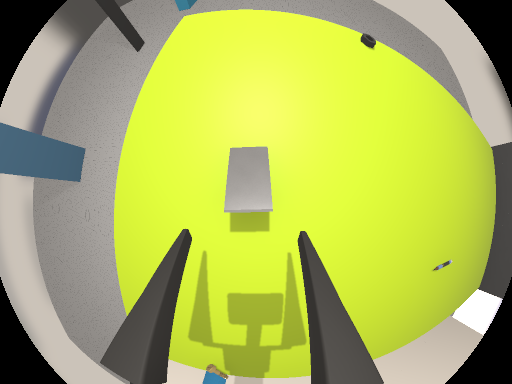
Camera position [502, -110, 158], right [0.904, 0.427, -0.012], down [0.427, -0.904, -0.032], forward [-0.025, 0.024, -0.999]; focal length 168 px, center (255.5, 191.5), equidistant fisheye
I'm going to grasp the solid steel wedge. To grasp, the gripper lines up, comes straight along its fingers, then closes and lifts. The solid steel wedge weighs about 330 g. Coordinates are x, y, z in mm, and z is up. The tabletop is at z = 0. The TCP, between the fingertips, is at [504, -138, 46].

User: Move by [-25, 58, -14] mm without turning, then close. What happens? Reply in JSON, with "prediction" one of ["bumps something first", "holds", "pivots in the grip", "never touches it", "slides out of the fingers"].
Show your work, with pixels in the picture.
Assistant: Open fingertips: [200, 151] and [296, 150]
Their height above the table: 33 mm
Way in: clear.
Between the pads: nothing. They close 15 mm to the side of it.
Answer: {"prediction": "never touches it"}

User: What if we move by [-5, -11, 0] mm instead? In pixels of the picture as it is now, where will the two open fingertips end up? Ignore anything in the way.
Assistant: [180, 242] and [286, 246]

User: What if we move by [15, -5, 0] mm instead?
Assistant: [205, 249] and [313, 249]

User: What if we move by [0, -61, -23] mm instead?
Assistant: [179, 281] and [260, 288]

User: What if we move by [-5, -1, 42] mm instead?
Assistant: [150, 246] and [310, 254]
